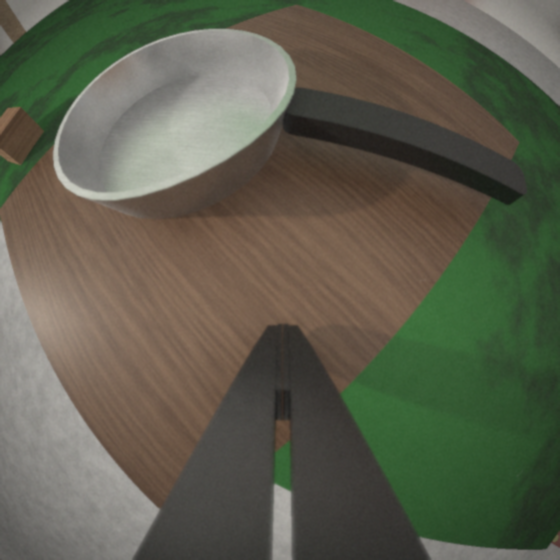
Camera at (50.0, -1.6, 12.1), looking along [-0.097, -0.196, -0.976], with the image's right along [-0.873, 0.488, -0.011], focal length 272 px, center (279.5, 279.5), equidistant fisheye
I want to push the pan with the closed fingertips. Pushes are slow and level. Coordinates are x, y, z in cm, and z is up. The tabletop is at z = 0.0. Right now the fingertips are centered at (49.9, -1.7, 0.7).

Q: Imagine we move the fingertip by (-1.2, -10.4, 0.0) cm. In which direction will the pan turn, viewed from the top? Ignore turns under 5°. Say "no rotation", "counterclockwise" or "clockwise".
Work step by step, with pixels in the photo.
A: The push goes from (282, 338) to (207, 150).
In the photo, it goes mostly up.
The center of mass is at (191, 118). Projected to the push's height, it's at (194, 125).
The push's line passes through the center of mass.
Pushing up, through the center of mass, slides it with almost no turn.
Answer: no rotation

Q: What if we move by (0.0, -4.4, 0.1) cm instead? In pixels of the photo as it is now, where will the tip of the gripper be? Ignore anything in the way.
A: (233, 249)

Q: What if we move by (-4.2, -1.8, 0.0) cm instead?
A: (345, 254)

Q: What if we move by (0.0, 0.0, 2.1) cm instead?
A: (282, 338)

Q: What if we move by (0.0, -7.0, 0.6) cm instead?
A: (208, 200)
